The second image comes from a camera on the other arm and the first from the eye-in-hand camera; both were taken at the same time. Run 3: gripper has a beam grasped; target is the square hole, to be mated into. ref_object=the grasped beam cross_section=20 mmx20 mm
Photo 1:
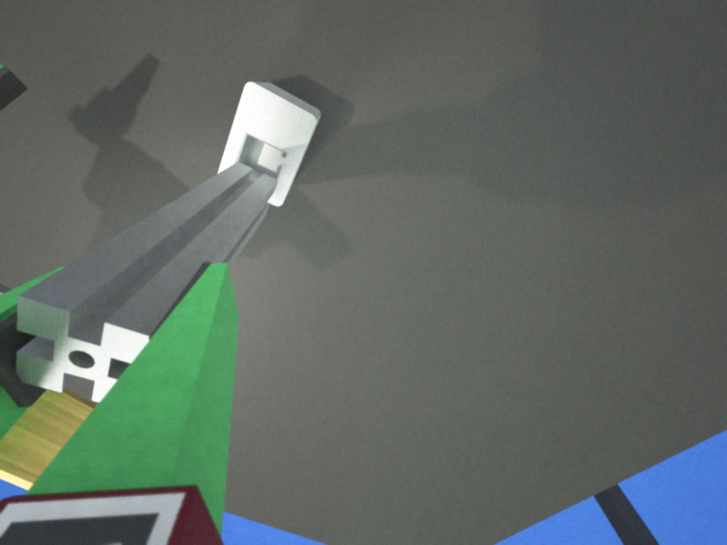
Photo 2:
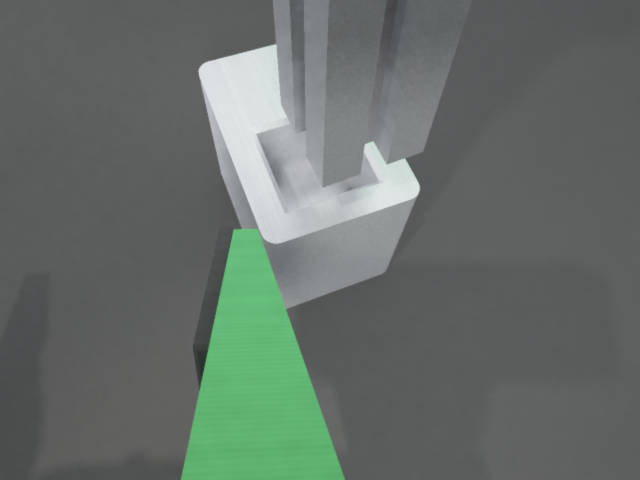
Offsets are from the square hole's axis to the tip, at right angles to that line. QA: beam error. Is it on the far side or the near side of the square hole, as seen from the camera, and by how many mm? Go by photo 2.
Near side, 6 mm

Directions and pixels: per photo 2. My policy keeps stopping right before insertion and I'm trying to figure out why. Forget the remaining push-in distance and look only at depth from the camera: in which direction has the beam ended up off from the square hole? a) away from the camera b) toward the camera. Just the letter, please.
b

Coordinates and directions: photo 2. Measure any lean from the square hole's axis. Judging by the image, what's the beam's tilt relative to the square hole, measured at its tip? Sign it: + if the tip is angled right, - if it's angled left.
2°

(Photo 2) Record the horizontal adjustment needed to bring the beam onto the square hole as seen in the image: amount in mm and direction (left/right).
6 mm left

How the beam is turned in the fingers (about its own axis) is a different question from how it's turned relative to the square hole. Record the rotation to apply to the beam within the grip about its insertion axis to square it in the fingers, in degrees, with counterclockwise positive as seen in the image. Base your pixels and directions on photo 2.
+26°

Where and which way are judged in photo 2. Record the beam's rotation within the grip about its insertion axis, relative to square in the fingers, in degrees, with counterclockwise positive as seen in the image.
-26°
